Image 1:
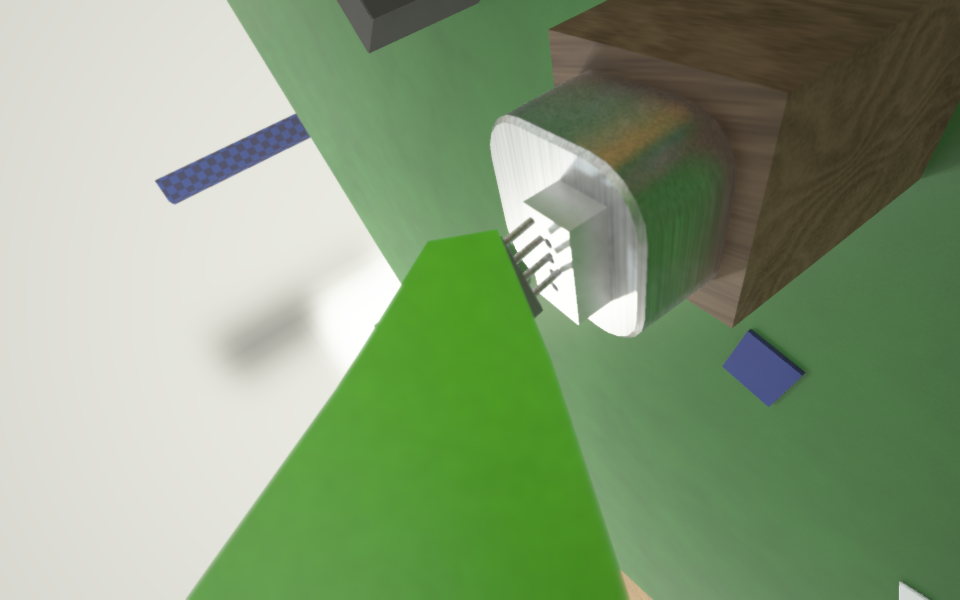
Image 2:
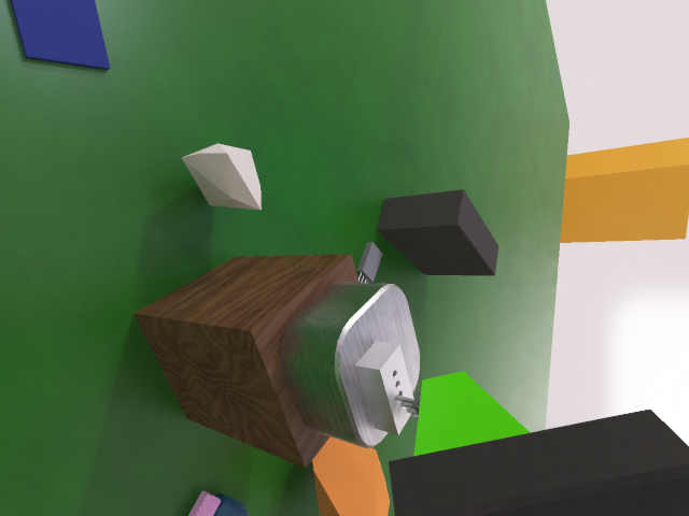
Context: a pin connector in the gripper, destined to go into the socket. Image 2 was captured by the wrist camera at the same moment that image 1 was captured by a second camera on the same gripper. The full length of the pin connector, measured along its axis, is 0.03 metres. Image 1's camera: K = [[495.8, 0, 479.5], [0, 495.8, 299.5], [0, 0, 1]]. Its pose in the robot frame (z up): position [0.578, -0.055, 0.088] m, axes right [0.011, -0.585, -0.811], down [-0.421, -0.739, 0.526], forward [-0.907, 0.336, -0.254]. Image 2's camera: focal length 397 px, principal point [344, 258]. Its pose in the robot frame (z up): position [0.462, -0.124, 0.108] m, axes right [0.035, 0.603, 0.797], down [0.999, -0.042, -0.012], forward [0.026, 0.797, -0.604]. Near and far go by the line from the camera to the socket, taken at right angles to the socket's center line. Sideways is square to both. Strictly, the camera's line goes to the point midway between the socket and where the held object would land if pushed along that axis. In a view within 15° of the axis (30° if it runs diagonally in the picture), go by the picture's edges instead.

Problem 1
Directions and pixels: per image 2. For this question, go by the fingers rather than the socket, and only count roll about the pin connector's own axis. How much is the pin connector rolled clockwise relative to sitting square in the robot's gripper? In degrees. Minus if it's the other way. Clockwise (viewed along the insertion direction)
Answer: -22
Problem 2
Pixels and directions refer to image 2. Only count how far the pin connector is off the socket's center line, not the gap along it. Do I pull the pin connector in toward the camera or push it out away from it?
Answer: Pull it in toward the camera, 3.6 mm.
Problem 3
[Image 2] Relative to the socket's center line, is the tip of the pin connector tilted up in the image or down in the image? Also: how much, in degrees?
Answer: 1° up
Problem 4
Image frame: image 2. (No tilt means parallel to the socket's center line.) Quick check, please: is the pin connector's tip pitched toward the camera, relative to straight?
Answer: No
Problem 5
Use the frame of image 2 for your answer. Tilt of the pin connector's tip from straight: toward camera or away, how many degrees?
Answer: Away, 7°
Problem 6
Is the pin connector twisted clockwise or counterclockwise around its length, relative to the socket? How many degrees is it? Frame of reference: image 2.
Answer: 22° counterclockwise
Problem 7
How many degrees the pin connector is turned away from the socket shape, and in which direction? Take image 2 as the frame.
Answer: 22° counterclockwise
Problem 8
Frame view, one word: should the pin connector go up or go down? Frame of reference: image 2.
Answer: up
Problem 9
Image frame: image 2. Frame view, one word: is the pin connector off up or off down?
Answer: down
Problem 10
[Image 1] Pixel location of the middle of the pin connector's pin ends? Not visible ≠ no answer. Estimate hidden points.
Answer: [546, 246]
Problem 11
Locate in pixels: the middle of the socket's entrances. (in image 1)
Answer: [551, 266]
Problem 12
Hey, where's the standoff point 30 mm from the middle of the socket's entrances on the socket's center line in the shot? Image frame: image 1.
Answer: [405, 362]
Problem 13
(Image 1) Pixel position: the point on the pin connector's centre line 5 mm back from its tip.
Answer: [524, 264]
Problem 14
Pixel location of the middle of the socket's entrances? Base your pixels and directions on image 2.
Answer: [399, 389]
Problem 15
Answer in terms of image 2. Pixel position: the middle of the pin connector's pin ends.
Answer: [405, 406]
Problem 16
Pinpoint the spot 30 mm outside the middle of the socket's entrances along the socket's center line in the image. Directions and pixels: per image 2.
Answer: [513, 414]
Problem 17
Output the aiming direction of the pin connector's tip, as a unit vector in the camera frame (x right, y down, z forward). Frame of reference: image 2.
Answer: [-0.72, 0.04, 0.70]
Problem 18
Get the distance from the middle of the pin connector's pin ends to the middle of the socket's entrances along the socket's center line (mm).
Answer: 0.8
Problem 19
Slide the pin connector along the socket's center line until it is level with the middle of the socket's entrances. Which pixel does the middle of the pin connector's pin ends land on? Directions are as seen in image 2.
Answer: [402, 406]
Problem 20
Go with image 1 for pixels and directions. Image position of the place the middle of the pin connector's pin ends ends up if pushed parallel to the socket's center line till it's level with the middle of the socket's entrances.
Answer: [549, 244]
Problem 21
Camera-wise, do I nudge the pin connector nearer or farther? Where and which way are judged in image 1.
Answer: farther
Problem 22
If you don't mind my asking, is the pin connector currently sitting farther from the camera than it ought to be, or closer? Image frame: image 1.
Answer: closer
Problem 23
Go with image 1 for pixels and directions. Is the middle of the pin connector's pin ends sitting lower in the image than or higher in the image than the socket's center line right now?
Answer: higher
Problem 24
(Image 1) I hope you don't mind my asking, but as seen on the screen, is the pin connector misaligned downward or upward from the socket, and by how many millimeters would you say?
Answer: Upward, 3.3 mm
